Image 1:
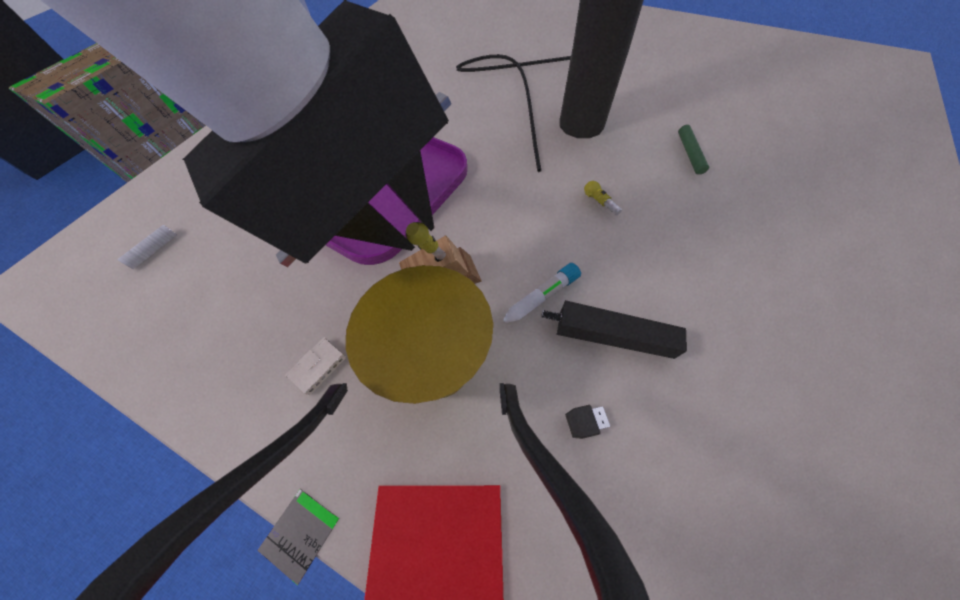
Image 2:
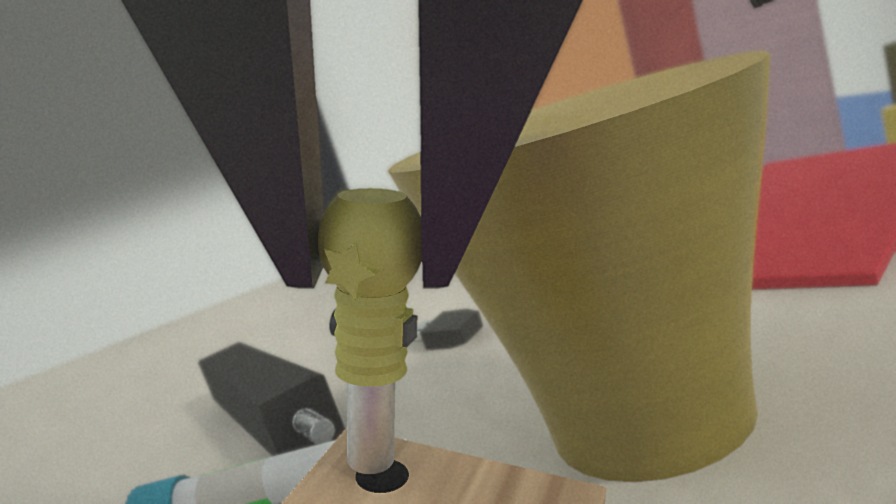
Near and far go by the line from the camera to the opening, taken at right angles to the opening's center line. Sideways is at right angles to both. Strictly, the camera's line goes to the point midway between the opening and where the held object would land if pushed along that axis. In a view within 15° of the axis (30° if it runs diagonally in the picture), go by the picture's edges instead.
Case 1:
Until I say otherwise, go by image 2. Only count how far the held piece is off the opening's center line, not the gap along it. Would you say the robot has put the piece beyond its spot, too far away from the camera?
Yes

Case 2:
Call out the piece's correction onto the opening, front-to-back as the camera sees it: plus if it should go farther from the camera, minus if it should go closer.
-2 mm

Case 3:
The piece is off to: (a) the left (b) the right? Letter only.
a

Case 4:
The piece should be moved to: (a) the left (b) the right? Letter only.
b

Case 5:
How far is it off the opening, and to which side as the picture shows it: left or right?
2 mm to the left

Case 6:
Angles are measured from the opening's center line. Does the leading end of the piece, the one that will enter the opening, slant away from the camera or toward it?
toward

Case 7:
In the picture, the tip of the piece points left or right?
left

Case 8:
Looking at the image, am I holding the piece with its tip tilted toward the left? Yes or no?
Yes
